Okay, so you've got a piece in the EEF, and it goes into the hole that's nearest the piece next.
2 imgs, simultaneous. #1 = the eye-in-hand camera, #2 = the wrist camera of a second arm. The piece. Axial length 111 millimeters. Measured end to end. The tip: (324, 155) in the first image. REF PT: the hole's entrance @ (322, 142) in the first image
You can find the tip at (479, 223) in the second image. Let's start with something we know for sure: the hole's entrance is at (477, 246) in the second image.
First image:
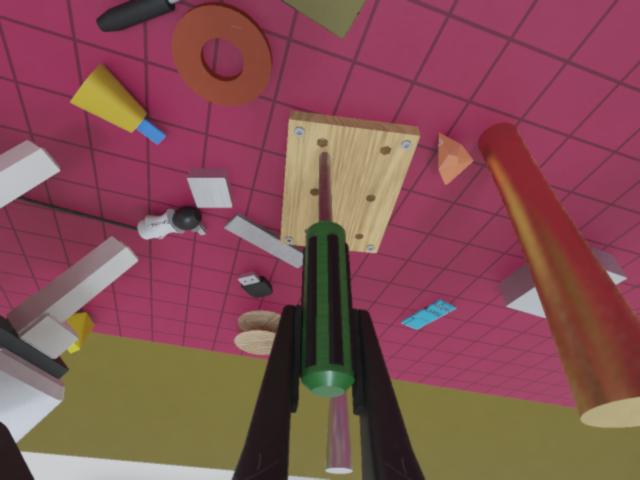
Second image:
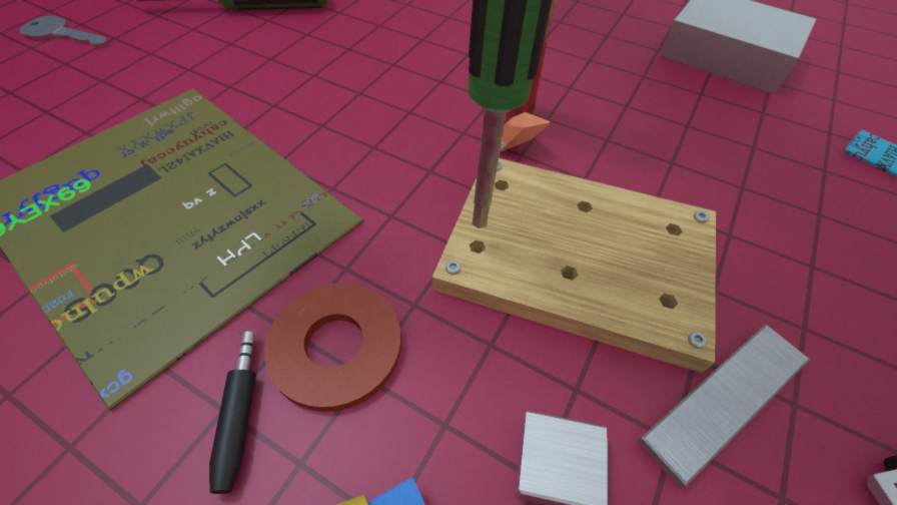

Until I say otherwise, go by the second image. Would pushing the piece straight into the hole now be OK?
No. Turn the piece 19° counterclockwise, as seen from its tail end. Move the piece 1 mm toward the camera. Then slide it straight in.
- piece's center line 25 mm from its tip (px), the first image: (325, 191)
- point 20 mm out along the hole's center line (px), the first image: (321, 167)
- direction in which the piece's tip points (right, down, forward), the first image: [0.00, -0.76, 0.65]
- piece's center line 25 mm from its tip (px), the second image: (487, 167)
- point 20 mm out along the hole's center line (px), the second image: (481, 208)
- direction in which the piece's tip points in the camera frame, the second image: [-0.04, 0.61, 0.79]
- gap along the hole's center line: 11 mm
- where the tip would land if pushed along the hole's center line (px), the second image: (477, 243)
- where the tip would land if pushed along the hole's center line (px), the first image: (325, 142)
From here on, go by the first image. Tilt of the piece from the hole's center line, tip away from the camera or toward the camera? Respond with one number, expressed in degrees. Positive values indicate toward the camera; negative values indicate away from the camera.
1
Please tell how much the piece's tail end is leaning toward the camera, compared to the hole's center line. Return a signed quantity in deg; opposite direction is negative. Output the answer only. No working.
-1
